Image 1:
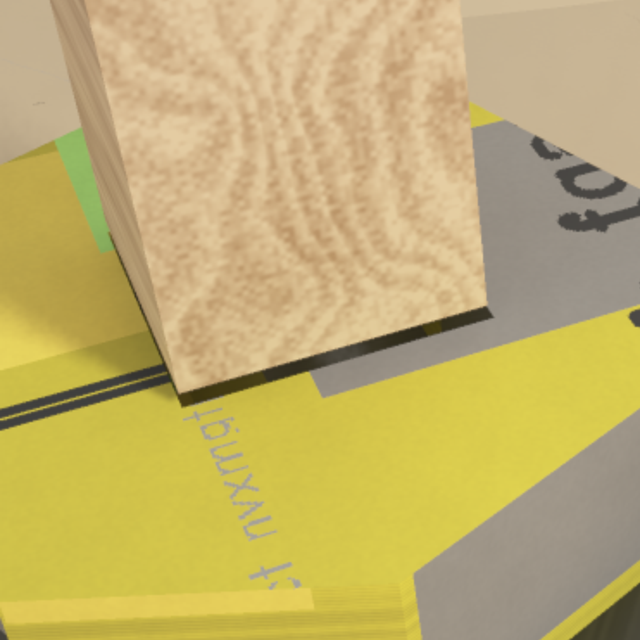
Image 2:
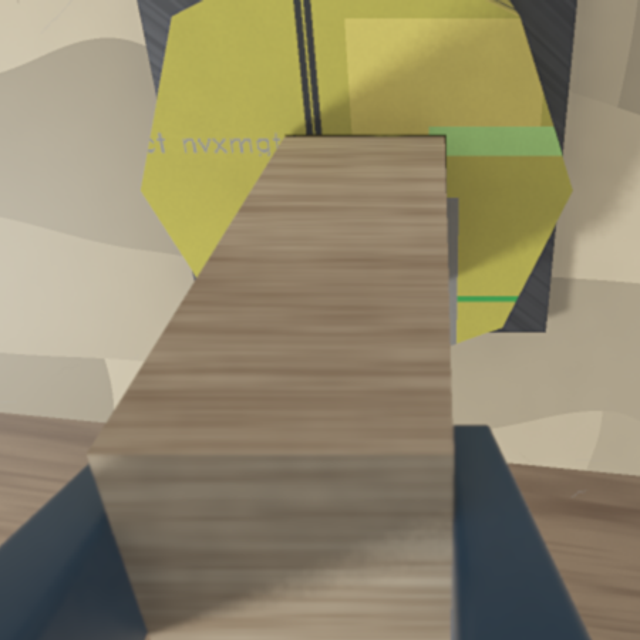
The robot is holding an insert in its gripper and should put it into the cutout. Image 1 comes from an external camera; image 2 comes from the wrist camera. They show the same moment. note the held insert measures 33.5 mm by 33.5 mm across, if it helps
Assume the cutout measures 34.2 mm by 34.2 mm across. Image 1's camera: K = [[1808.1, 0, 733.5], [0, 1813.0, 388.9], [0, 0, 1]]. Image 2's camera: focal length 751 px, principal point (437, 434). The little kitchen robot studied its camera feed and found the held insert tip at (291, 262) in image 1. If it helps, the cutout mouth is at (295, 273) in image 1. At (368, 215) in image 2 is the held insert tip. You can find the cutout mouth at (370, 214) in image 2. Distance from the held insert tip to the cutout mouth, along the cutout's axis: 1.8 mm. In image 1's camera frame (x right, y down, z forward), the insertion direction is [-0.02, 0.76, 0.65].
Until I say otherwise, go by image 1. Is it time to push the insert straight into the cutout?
Yes. It's lined up and straight, so slide it straight in.
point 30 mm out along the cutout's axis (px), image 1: (254, 36)
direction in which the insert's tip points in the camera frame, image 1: [-0.02, 0.76, 0.65]
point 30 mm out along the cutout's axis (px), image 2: (358, 268)
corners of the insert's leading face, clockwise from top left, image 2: (284, 137), (444, 137), (443, 285), (301, 285)
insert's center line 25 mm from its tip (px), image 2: (359, 260)
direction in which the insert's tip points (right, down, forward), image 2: [0.00, -0.59, 0.81]
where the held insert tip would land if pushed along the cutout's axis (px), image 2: (369, 213)
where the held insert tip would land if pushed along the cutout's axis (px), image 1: (293, 275)
